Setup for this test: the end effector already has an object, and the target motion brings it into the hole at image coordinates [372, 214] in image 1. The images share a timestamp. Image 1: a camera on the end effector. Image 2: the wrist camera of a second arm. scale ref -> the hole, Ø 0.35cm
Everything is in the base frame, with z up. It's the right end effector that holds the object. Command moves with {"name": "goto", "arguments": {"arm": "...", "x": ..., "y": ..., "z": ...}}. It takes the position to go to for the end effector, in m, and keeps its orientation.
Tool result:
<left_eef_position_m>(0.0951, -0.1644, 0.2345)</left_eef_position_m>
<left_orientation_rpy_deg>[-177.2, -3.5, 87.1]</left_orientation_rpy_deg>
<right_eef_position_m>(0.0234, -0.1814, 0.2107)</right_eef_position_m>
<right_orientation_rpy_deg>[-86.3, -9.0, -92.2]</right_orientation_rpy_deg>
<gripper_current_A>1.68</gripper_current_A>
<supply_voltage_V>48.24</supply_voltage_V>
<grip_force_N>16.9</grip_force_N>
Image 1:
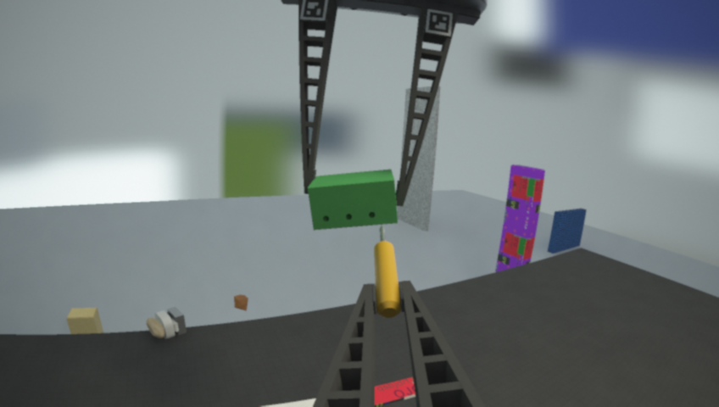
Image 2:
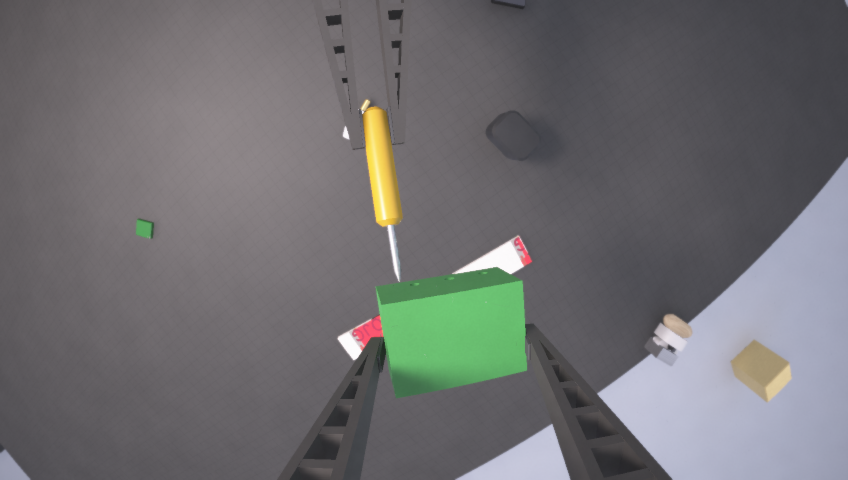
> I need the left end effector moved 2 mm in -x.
{"name": "goto", "arguments": {"arm": "left", "x": 0.0931, "y": -0.1644, "z": 0.2345}}
